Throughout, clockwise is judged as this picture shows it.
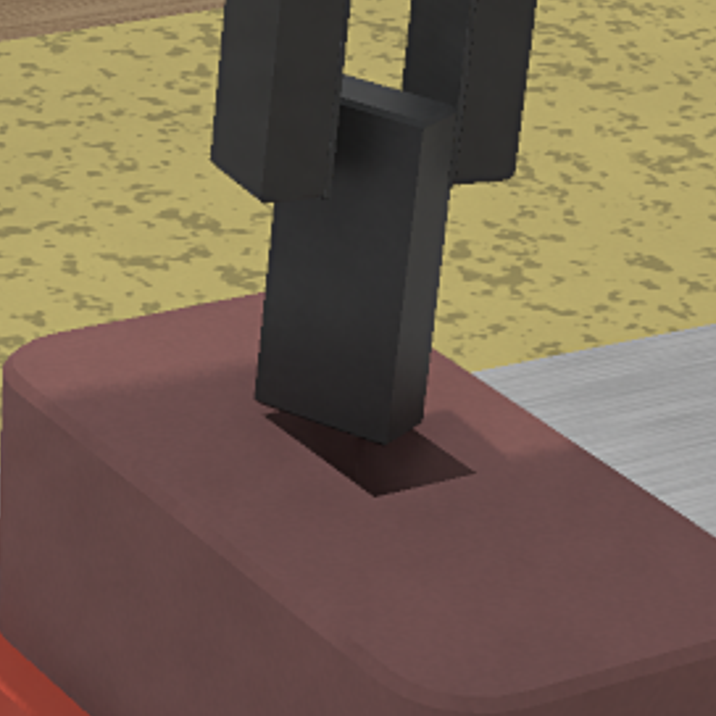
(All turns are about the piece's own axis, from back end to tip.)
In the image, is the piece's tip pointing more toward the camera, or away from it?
away
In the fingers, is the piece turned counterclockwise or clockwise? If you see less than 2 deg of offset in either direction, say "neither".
counterclockwise
